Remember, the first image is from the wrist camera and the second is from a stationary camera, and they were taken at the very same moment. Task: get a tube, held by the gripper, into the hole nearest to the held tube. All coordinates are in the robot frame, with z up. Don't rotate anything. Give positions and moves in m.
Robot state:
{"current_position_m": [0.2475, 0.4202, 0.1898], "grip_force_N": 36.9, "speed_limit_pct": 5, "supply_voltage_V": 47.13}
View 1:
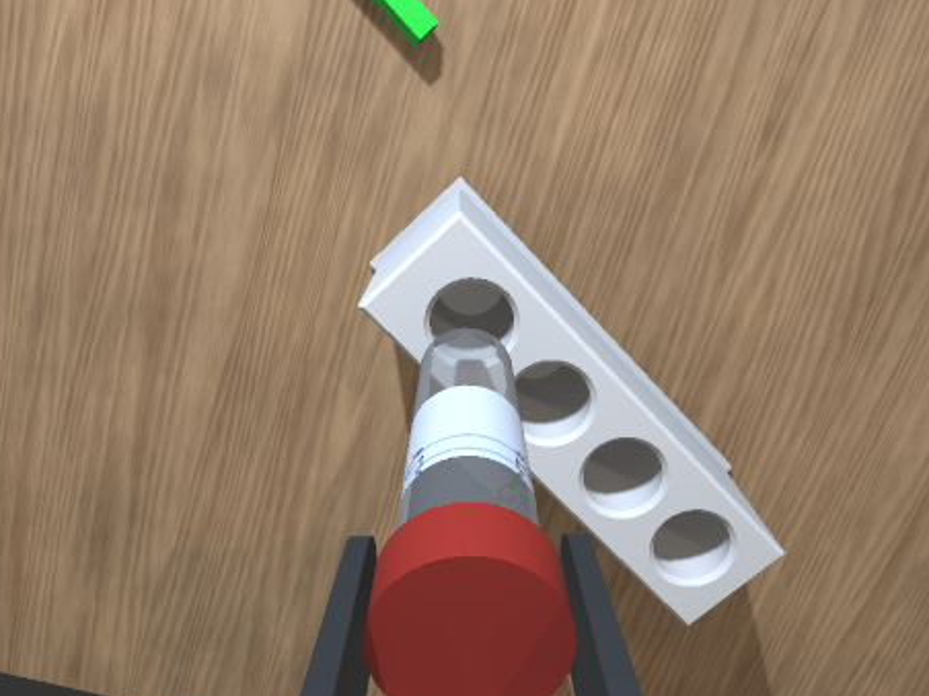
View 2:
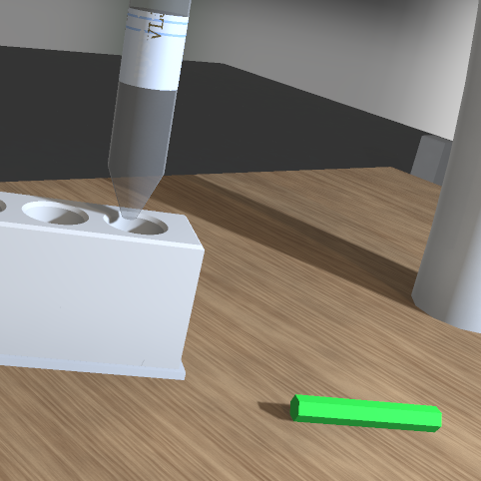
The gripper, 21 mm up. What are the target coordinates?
[0.2475, 0.4202, 0.2108]
